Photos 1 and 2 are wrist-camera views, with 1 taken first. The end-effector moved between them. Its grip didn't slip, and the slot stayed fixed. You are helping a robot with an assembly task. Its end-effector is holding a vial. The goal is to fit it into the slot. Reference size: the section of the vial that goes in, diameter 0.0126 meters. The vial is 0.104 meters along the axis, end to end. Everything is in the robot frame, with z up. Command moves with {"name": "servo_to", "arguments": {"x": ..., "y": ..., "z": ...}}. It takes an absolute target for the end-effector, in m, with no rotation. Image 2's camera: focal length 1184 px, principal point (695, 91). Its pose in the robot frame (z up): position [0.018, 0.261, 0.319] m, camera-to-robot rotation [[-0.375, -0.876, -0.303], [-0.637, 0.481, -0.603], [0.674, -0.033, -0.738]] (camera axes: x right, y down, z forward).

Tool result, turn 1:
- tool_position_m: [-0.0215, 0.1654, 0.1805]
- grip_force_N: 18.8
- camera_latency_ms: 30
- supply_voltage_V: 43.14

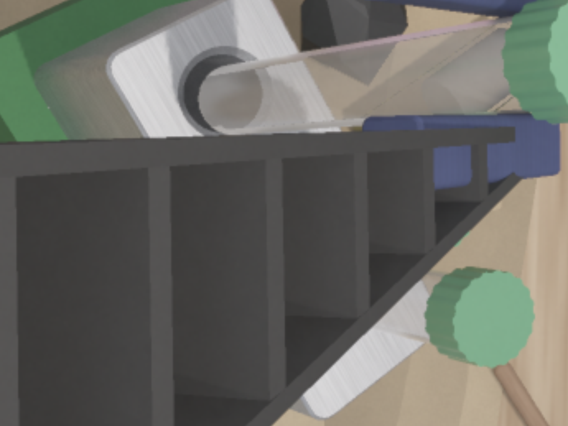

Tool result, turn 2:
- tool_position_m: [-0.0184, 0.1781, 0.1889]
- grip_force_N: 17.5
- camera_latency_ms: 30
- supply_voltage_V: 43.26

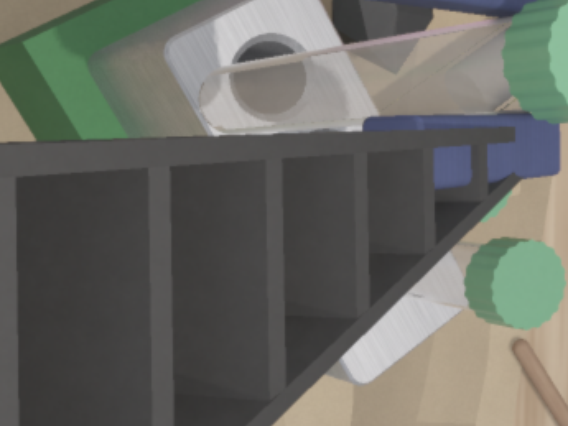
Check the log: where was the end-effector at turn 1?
[-0.0215, 0.1654, 0.1805]
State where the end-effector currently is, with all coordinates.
[-0.0184, 0.1781, 0.1889]
